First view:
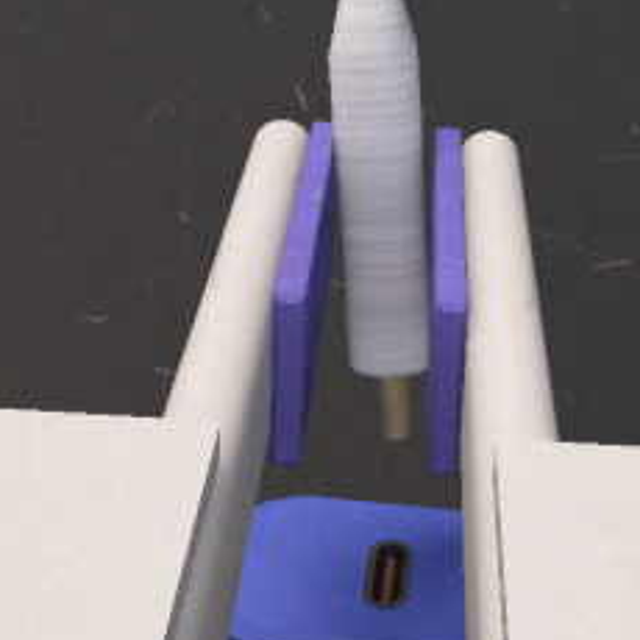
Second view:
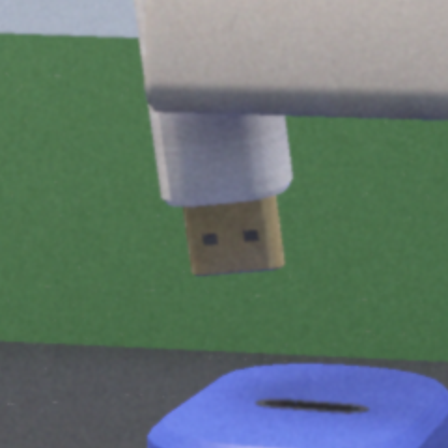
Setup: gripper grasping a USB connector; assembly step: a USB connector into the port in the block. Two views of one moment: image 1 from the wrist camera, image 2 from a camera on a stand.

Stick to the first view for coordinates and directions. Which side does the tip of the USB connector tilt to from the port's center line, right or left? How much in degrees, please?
Right, 6°
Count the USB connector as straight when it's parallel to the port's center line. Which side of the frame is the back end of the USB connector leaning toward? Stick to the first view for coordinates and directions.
Left
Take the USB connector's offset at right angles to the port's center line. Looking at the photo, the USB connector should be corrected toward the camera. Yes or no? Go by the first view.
Yes
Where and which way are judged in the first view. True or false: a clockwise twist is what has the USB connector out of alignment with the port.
False
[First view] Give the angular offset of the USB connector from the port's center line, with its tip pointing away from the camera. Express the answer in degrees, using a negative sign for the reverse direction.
-7
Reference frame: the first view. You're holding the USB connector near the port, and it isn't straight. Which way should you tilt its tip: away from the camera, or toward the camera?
away
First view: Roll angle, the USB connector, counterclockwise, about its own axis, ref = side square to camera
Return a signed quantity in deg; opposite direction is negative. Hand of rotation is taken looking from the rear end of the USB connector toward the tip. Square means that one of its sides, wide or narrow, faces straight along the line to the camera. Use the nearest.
-3
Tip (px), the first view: (397, 423)
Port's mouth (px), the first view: (388, 573)
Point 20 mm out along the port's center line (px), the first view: (397, 384)
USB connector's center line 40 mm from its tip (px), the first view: (371, 21)
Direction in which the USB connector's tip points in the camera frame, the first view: [0.06, 0.99, 0.10]
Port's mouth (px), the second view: (311, 406)
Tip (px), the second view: (238, 270)
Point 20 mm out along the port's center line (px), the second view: (316, 180)
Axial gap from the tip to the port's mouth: 11.8 mm
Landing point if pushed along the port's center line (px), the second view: (236, 401)
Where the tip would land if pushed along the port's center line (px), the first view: (391, 529)
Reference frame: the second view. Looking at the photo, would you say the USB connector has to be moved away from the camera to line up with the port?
No
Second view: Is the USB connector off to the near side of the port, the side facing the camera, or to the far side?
far
